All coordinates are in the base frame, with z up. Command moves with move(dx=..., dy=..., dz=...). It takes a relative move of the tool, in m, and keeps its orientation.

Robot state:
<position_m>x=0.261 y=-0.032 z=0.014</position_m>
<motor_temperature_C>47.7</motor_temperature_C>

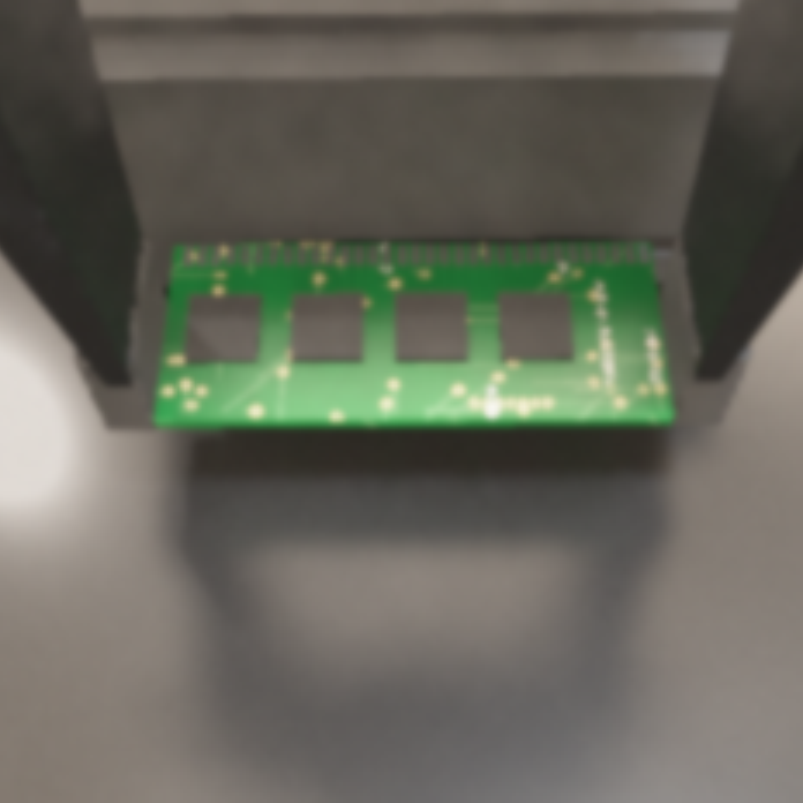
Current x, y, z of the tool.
x=0.261 y=-0.032 z=0.014
